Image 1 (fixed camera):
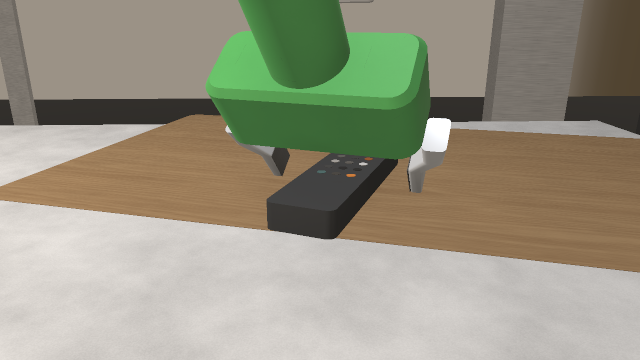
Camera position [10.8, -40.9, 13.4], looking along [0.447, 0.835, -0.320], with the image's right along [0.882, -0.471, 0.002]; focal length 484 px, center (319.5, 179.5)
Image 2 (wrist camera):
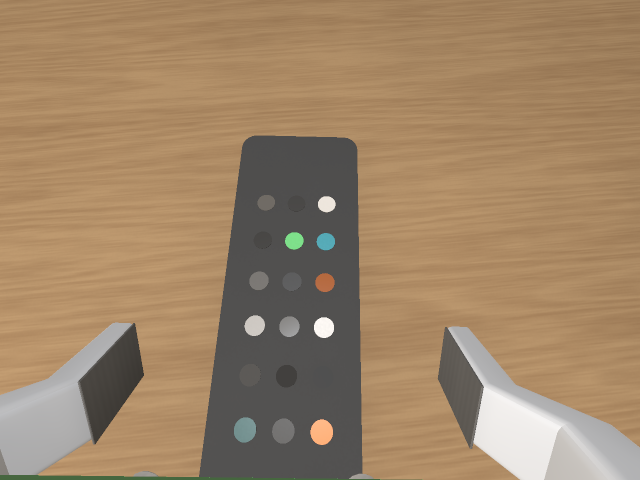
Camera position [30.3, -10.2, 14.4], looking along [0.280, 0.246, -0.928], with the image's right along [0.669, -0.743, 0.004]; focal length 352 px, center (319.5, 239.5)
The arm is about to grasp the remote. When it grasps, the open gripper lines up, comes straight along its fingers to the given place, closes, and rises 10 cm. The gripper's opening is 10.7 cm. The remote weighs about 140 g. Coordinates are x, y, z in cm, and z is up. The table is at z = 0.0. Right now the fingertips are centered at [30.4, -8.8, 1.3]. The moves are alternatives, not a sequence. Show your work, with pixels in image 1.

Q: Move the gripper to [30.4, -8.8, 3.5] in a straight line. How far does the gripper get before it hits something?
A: Path of the gripper's tip: [346, 172] to [347, 146]
Height above the table: 1.3 cm to 3.5 cm
Nothing is in the way.
Answer: All the way

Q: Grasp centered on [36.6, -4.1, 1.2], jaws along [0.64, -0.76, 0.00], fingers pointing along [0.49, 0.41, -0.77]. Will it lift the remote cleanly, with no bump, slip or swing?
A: Open fingertips: [323, 145] and [432, 157]
Their height above the table: 1.2 cm
Way in: clear.
The fingers overlap it by 1.9 cm from their tips.
Width at the pads: 4.8 cm
Once gripped, the pads press on it head-on.
Weight: about 140 g
Center of mass: [344, 178]
The pads can hold that.
Answer: Yes.

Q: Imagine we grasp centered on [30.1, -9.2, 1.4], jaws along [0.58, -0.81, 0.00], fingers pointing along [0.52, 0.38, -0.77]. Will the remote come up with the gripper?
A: Open fingertips: [287, 164] and [410, 182]
Their height above the table: 1.4 cm
Way in: clear.
The fingers overlap it by 1.6 cm from their tips.
Width at the pads: 5.0 cm
Once gripped, the pads press on it about 5° from head-on.
Weight: about 140 g
Center of mass: [344, 178]
The pads can hold that.
Answer: Yes

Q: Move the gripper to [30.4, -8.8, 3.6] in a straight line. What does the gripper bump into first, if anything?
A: Path of the gripper's tip: [346, 172] to [347, 145]
Height above the table: 1.3 cm to 3.6 cm
Nothing is in the way.
Answer: Nothing

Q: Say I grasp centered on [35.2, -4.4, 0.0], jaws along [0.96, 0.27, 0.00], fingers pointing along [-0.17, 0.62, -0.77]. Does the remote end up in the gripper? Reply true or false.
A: Open fingertips: [325, 178] and [400, 155]
Their height above the table: 0.0 cm
Way in: a finger hits the remote at [345, 166].
Answer: false

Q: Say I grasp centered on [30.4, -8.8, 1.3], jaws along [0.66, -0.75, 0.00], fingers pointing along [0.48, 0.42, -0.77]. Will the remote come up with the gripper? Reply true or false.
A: Open fingertips: [286, 165] and [412, 180]
Their height above the table: 1.3 cm
Way in: clear.
The fingers overlap it by 1.7 cm from their tips.
Width at the pads: 4.9 cm
Once gripped, the pads press on it head-on.
Weight: about 140 g
Center of mass: [344, 178]
The pads can hold that.
Answer: true
